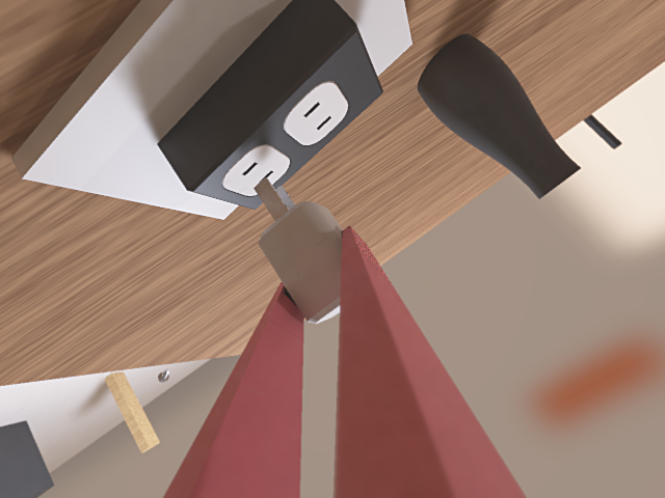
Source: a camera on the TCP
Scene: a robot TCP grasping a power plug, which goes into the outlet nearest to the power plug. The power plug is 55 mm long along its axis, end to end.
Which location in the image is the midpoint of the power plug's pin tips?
(268, 186)
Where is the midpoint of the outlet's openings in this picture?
(258, 173)
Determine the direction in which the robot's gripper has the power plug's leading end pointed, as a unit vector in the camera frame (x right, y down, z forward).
[-0.55, -0.80, 0.22]
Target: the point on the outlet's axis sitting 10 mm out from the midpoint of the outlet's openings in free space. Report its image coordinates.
(272, 191)
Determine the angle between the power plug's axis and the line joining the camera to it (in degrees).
64 degrees
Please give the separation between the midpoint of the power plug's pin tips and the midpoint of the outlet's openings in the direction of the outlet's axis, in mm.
7.6 mm
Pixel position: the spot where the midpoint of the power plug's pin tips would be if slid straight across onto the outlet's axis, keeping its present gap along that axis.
(268, 187)
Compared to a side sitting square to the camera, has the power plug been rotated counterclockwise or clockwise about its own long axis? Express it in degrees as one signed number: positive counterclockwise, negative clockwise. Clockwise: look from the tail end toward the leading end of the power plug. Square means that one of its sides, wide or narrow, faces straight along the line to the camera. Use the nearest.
16
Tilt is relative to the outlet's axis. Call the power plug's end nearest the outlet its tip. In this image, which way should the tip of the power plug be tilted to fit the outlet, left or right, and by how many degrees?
Left, 2 degrees
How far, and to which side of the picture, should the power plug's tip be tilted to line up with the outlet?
2° to the left
